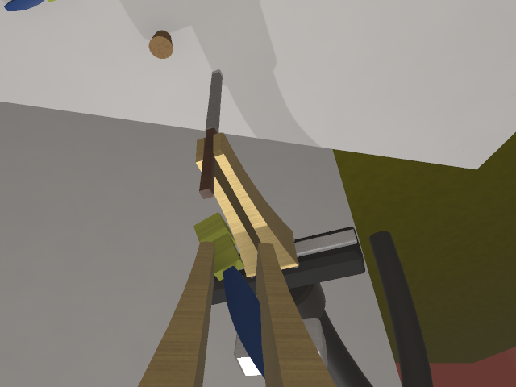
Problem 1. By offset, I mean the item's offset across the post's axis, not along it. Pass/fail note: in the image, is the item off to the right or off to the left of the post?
Off to the right
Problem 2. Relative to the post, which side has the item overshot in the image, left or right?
Right
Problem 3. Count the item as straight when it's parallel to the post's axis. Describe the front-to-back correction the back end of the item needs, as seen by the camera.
Leaning away from the camera
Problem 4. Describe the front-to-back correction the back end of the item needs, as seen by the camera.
Leaning away from the camera
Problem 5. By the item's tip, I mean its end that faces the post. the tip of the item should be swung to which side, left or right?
right
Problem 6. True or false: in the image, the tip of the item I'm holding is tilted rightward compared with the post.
False
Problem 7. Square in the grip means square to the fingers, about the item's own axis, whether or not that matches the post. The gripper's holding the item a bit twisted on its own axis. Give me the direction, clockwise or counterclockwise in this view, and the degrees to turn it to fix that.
Clockwise, 25°
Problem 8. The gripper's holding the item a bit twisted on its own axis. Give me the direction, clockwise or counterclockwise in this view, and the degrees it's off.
Counterclockwise, 25°
